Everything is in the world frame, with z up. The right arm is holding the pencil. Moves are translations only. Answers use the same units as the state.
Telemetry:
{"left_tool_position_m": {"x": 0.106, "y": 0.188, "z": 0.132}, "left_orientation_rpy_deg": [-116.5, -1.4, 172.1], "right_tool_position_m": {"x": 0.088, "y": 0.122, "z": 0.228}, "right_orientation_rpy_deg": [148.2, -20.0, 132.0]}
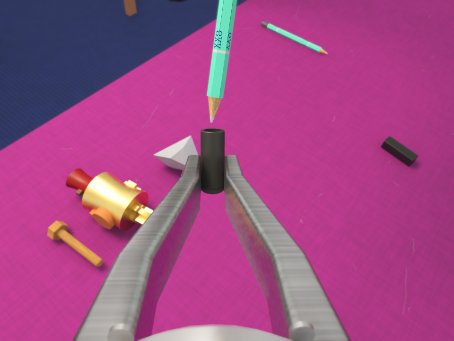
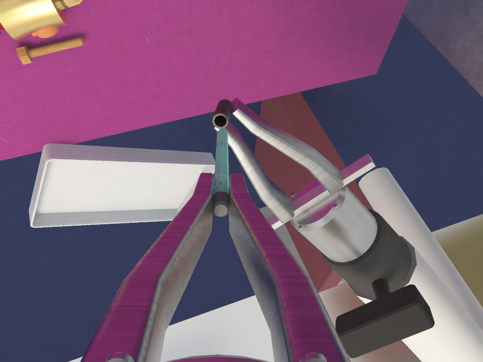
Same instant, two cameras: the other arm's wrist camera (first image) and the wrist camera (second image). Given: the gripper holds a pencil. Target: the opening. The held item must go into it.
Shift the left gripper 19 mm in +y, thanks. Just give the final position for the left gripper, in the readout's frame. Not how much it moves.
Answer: {"x": 0.106, "y": 0.207, "z": 0.132}
